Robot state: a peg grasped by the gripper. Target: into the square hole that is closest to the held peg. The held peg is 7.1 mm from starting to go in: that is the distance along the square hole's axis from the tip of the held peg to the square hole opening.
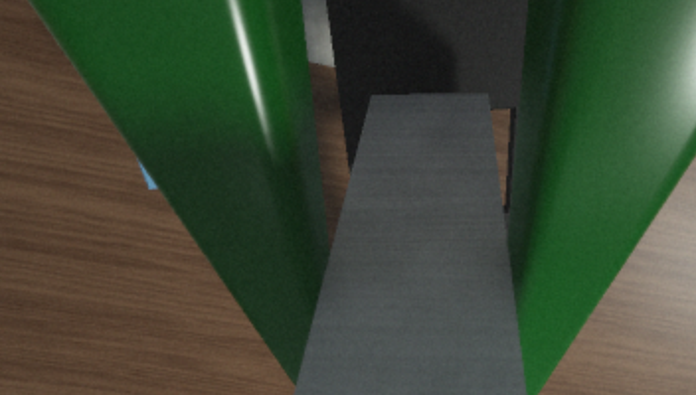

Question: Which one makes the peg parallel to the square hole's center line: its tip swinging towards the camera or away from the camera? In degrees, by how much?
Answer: away, 1°

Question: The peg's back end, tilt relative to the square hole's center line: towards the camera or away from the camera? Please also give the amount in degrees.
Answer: away, 1°

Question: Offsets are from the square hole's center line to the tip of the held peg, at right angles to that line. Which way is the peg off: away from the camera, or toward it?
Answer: toward

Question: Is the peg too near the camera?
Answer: Yes

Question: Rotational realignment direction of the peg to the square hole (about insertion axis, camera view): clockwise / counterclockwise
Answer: counterclockwise

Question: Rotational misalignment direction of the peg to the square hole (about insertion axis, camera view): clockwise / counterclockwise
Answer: clockwise

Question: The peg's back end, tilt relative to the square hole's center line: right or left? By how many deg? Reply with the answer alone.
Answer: left, 4°

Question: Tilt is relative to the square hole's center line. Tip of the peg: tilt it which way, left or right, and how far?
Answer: 4° to the left
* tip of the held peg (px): (429, 151)
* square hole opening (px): (457, 167)
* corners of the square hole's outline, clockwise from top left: (402, 117), (512, 109), (506, 210), (408, 217)
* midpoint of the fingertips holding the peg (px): (419, 390)
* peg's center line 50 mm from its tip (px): (421, 294)
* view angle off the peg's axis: 24°
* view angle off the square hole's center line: 25°
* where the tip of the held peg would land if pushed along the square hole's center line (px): (428, 137)
